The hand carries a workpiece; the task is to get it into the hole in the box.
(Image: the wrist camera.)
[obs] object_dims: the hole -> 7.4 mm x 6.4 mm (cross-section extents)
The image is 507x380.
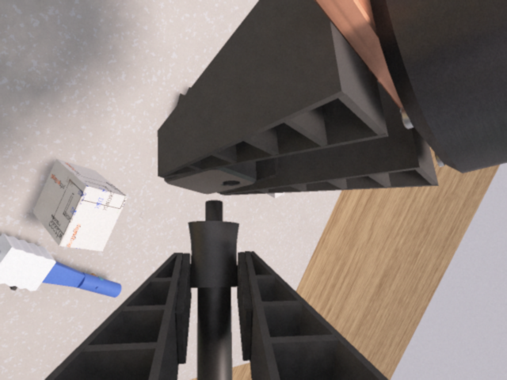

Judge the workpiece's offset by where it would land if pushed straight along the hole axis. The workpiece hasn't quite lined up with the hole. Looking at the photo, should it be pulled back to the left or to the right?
It should be pulled back to the right.
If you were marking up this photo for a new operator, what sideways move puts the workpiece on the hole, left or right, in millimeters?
Right, 6.1 mm
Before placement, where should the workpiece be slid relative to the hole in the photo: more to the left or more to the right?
It should be slid more to the right.
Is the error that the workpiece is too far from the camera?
No
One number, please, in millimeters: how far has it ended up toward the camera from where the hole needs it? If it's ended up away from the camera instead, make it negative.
+8.6 mm
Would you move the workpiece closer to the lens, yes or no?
No
